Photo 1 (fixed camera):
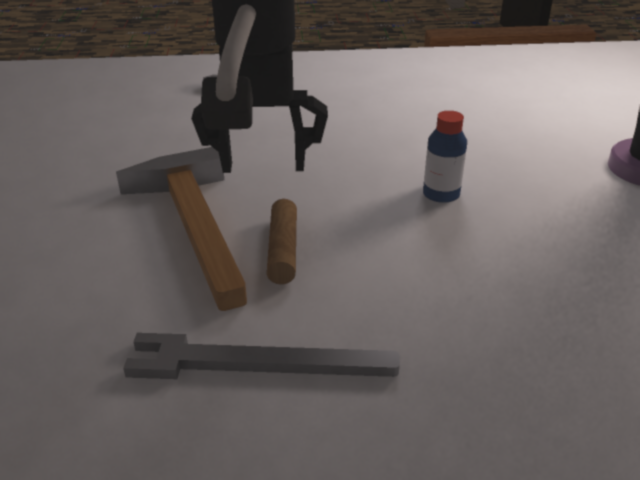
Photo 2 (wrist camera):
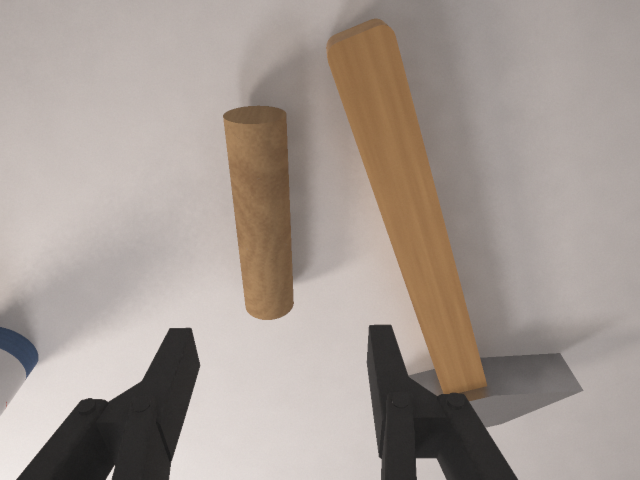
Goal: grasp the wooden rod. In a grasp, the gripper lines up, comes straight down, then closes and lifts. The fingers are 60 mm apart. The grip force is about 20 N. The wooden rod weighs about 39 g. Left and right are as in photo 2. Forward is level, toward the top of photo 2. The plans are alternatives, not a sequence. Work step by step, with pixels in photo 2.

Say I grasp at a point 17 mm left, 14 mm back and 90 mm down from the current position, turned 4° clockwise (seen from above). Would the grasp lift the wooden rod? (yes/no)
Open fingertips: (208, 240) and (319, 244)
Their height above the table: 6 mm
Way in: clear.
The fingers overlap it by 21 mm from their tips.
Width at the pads: 27 mm
Once gripped, the pads press on it head-on.
Weight: about 39 g
Center of mass: (263, 221), 18 mm horizontally from the middle of where it's gripped
The pads can hold that.
Answer: yes

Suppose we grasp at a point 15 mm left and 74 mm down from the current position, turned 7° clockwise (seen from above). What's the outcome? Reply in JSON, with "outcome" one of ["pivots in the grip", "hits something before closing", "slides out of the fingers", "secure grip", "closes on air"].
Open fingertips: (200, 229) and (322, 241)
Their height above the table: 23 mm
Way in: clear.
The fingers overlap it by 5 mm from their tips.
They meet a corner or a slope.
That's too steep for friction to hold.
Answer: {"outcome": "slides out of the fingers"}
